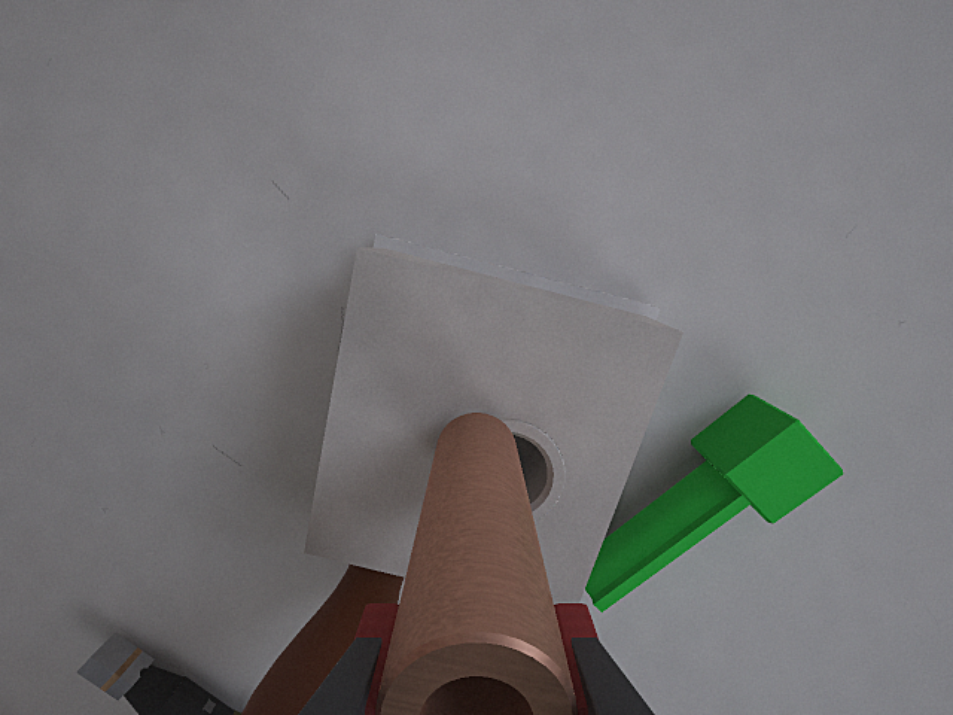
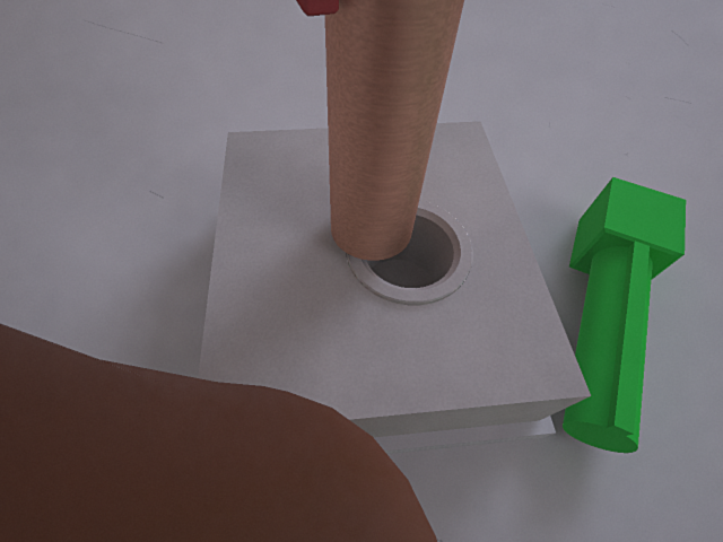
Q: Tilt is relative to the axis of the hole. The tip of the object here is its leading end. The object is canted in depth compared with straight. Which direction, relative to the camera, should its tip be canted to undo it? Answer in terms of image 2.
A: Away from the camera

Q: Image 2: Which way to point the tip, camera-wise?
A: Away from the camera.

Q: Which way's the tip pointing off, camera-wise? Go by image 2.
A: Toward the camera.

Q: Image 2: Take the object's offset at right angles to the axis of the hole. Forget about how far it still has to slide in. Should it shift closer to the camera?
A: Yes

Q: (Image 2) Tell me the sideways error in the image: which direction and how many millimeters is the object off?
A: Left, 12 mm
